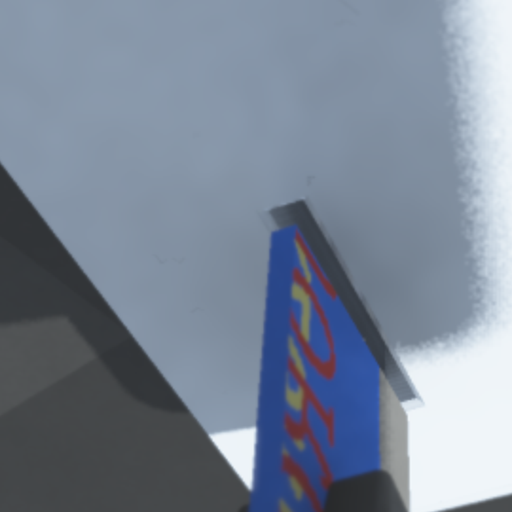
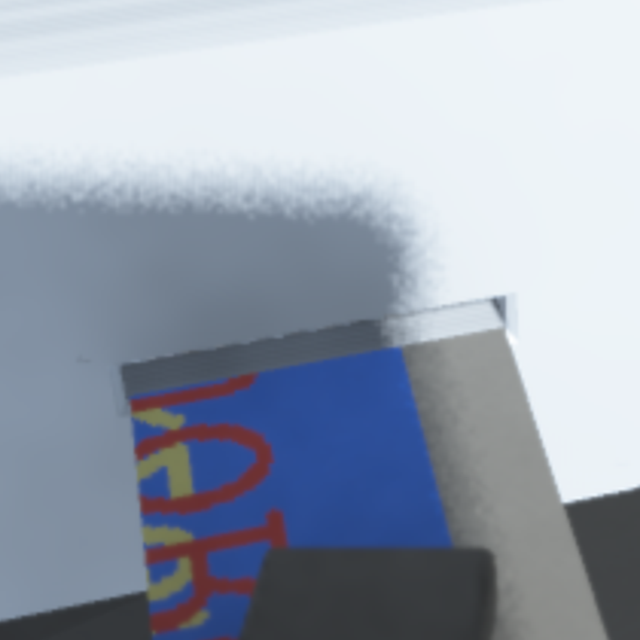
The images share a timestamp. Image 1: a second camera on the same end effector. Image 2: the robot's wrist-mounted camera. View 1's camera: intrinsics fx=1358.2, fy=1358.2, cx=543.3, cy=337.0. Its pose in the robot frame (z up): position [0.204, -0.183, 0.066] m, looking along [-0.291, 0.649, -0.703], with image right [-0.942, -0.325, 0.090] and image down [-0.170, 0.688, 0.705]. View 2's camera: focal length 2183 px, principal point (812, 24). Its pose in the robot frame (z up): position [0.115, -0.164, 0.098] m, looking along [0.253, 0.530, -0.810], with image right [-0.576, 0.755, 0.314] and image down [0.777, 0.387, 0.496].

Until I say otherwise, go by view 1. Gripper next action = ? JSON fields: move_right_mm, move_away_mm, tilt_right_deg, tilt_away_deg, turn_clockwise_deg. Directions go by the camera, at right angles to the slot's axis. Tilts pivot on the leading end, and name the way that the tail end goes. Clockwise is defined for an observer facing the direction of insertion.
{"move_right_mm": 0.2, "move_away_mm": 0.0, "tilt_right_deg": 0, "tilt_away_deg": 0, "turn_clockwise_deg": 0}
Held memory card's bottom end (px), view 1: (344, 328)
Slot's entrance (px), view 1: (347, 316)
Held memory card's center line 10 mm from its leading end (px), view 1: (342, 418)
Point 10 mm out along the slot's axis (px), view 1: (346, 403)
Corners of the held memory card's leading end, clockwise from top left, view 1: (271, 230), (296, 222), (407, 414), (386, 420)
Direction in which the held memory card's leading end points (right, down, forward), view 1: [-0.09, -0.70, 0.70]
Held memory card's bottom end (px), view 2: (322, 371)
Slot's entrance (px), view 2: (320, 353)
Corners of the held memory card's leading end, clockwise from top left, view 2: (129, 394), (504, 324), (505, 349), (133, 419)
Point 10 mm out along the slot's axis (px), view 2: (341, 453)
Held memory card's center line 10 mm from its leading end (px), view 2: (344, 473)
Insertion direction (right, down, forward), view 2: [-0.31, -0.50, 0.81]
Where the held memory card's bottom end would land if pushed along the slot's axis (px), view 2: (319, 356)
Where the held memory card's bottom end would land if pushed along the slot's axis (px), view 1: (344, 316)
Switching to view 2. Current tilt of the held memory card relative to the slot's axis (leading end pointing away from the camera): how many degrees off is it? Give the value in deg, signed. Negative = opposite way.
0
